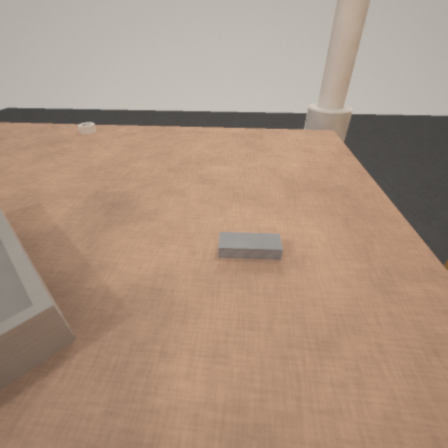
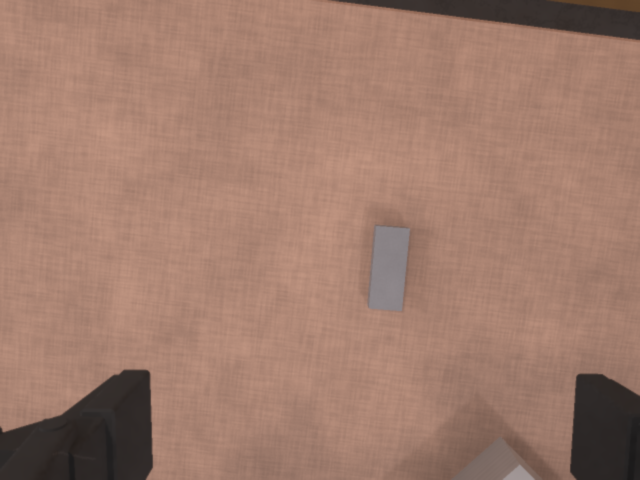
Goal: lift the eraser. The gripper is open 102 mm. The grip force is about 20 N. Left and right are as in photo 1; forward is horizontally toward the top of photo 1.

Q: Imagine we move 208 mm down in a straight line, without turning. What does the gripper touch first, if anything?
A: The table
